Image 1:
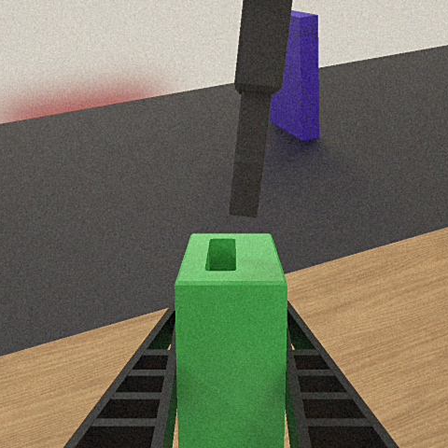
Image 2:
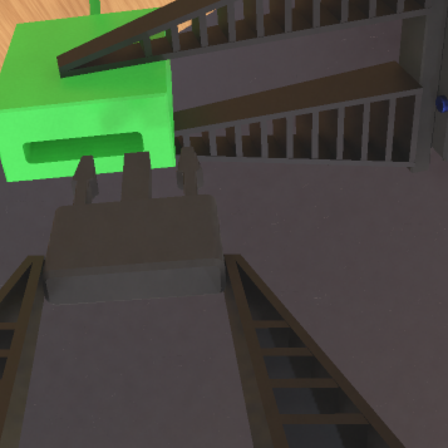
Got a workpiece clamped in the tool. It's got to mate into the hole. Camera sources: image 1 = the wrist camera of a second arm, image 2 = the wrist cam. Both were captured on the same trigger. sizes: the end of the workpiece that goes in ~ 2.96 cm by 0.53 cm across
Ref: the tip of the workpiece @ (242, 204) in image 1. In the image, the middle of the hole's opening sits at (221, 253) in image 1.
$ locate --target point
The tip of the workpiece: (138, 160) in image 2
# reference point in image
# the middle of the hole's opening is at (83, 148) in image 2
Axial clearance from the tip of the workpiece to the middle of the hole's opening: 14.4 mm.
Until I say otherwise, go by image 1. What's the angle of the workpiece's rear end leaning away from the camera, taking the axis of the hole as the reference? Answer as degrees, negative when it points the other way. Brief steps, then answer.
If it were straight, the workpiece would be seen about 81° from end-on
It's seen about 80° from end-on
Its rear end leans 81 - 80 = 1° towards the camera, so its tip points away from the camera
Final answer: -1
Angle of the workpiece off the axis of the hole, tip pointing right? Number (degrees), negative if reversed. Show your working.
Tip at (242, 204)
30 mm back along its center line: (259, 55)
If it were straight, that would be at (242, 54)
The difference has a component of 16.3 px right
At about 5.07 px/mm, that's 16.3 / 5.07 = 3.2 mm
Its rear end leans asin(3.2 / 30) = 6° that way, so its tip points left
Final answer: -6
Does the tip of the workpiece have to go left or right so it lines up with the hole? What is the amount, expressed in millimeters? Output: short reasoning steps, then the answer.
Tip at (242, 204), hole at (221, 253)
Gap along the axis ≈ 14.4 mm
Pushed straight in, it lands at (242, 270)
Its miss has a component of 20.2 px right
Scale that way ≈ 4.4 px/mm
Offset = 20.2 / 4.4 = 4.6 mm
Final answer: 4.6 mm left
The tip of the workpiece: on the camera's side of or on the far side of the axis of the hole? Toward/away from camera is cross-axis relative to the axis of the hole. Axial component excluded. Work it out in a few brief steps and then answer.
Image 1: tip at (242, 204), hole at (221, 253)
Image 2: tip at (138, 160), hole at (83, 148)
Let g be the gap along the axis, d the offset away from image 1's camera, and s the offset to the right in image 1
s ≈ 4.6 mm
In image 1 it looks 10.2 mm out along the axis: 0.97 g + 0.25 d = 10.2
In image 2 it looks 13.2 mm across the axis (right is positive): -0.96 d - 0.27 s = 13.2
Solving: g = 14.4 mm, d = -15.0 mm
Final answer: camera's side
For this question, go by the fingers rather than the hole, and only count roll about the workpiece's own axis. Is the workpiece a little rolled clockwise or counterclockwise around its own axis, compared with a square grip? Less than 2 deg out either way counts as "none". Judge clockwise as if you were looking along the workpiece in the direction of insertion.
counterclockwise
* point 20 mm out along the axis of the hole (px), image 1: (221, 169)
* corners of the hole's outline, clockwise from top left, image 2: (21, 143), (141, 131), (144, 153), (26, 164)
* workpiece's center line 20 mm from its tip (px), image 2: (136, 207)
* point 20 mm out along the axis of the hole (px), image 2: (76, 196)
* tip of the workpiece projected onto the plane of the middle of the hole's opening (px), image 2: (138, 127)
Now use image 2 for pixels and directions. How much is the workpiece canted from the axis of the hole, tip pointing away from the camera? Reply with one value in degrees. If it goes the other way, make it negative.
6
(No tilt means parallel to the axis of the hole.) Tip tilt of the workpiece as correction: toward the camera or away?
As correction, the tip should be tilted 6° toward the camera.
